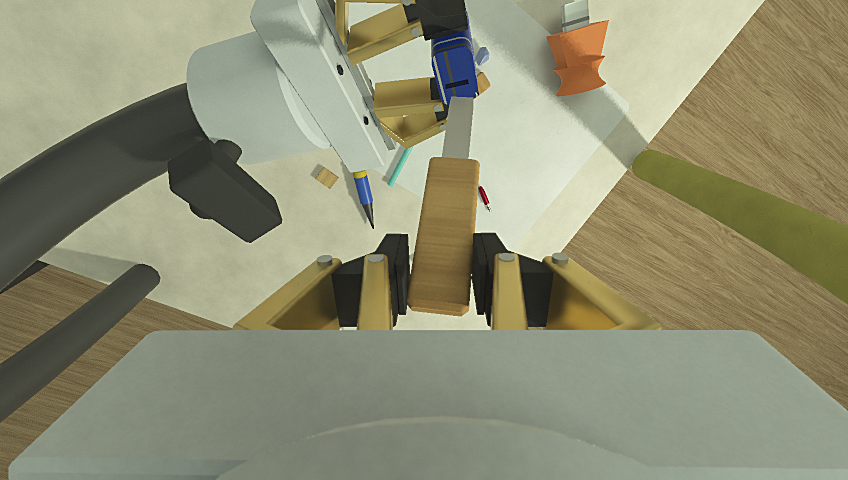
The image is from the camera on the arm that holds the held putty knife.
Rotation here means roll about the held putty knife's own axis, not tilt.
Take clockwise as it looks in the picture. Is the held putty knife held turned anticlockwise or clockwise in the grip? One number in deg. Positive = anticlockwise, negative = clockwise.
0
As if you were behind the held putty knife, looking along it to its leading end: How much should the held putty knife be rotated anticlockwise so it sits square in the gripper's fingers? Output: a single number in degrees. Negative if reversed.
0
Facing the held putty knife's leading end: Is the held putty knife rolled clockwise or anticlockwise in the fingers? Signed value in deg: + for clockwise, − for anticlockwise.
0
